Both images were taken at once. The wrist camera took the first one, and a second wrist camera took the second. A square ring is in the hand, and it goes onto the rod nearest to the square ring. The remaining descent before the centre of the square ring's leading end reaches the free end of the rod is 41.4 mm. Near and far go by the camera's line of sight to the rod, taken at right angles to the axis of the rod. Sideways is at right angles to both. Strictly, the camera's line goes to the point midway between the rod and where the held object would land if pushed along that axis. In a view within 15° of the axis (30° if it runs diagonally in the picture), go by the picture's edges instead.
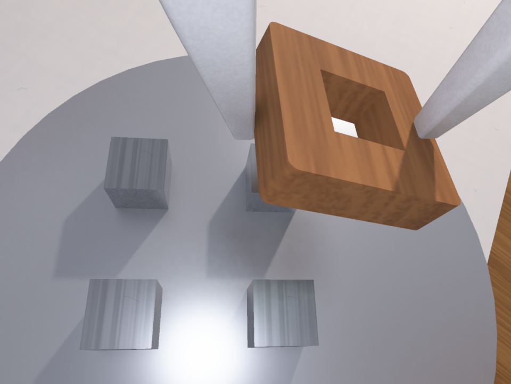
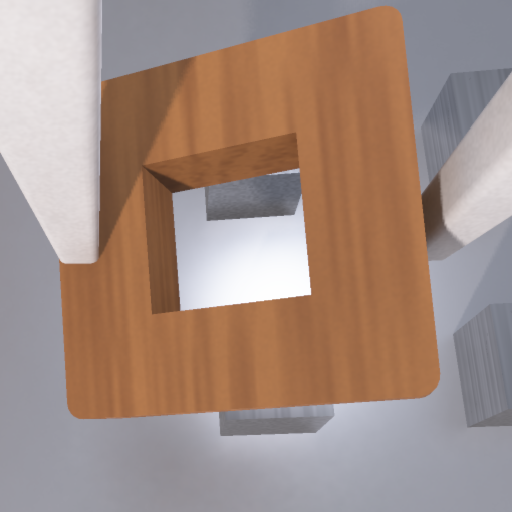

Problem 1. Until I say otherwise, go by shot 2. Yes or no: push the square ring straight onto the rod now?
No. Swing the square ring's tail end 13° right and 16° away from the camera, pivoting on its lower end. Shift the square ring 12.8 mm right and 6.8 mm towards the camera. Then slide it straight on.
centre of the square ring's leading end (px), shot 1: (331, 142)
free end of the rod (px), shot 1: (278, 168)
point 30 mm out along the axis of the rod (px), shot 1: (293, 131)
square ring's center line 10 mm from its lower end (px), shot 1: (349, 123)
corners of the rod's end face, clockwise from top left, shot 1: (250, 143), (303, 145), (306, 194), (251, 192)
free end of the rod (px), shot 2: (275, 365)
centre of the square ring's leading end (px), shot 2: (244, 248)
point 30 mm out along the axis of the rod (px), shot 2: (295, 324)
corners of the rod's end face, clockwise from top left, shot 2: (218, 318), (323, 312), (334, 415), (225, 419)
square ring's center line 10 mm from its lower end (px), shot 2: (230, 235)
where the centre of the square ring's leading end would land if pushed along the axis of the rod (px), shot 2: (229, 321)
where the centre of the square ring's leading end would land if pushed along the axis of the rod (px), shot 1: (301, 192)
